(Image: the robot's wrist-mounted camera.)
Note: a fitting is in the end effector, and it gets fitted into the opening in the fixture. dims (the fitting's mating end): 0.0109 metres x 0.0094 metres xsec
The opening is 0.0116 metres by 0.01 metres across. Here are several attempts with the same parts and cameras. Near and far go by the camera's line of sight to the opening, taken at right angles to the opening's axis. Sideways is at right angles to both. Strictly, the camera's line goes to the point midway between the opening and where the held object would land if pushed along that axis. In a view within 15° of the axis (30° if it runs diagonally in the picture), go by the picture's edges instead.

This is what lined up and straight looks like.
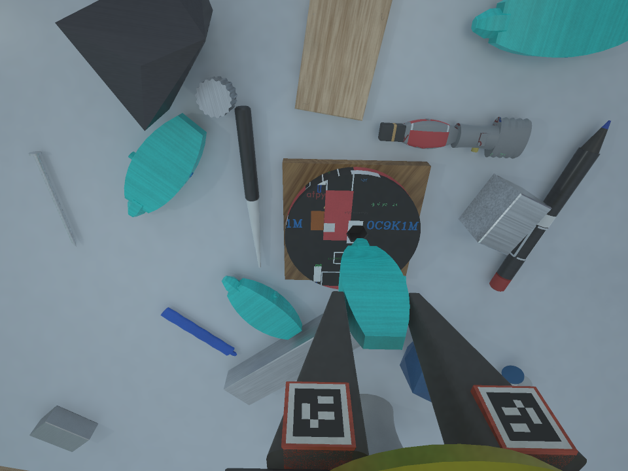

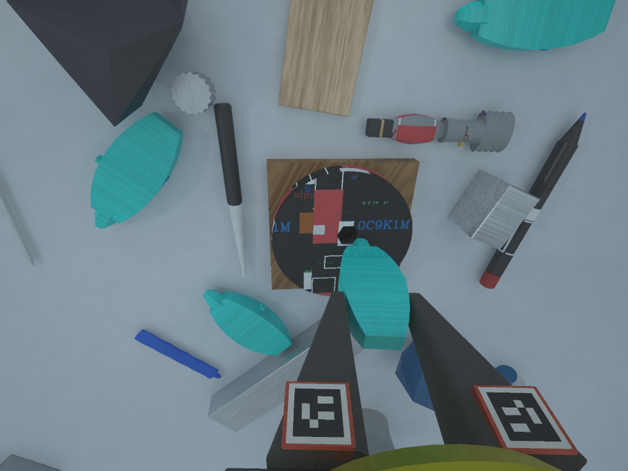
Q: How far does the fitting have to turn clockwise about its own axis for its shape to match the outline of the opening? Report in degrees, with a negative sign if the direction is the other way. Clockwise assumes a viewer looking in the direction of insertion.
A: -2
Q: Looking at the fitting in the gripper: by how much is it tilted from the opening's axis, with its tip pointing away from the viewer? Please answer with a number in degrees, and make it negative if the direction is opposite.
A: 0
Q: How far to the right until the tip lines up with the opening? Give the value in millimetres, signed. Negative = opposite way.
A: -4
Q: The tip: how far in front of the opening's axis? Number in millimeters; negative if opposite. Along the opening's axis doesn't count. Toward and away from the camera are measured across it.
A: -6
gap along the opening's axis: 1 mm

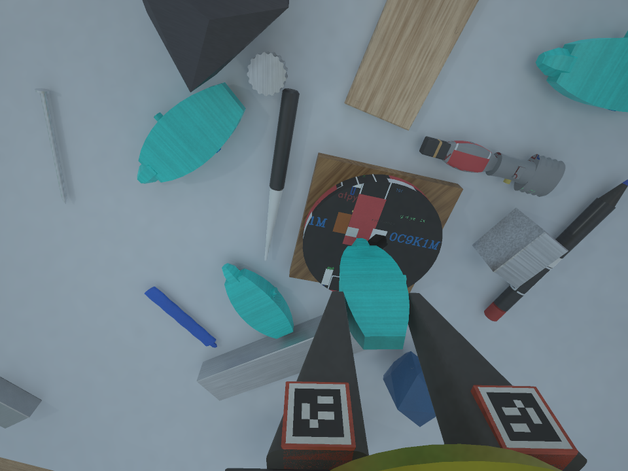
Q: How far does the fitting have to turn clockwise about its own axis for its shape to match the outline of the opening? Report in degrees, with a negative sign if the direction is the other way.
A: 14
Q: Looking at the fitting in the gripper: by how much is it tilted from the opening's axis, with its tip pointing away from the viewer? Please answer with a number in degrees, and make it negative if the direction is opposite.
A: 0
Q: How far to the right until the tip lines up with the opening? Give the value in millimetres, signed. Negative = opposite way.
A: 10
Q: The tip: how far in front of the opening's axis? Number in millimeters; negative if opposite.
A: 6
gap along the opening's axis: 2 mm

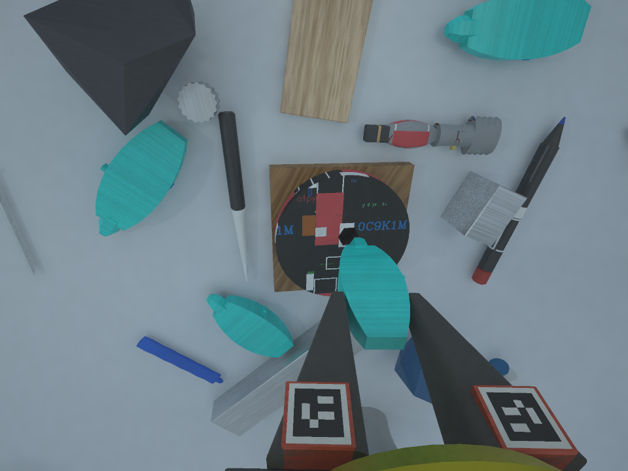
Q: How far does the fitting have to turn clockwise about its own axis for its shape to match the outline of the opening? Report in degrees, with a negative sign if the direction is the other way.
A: 0
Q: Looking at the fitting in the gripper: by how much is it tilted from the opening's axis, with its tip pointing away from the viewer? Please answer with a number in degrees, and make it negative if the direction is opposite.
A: -1
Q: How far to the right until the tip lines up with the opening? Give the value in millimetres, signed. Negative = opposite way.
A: -3
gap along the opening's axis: 7 mm
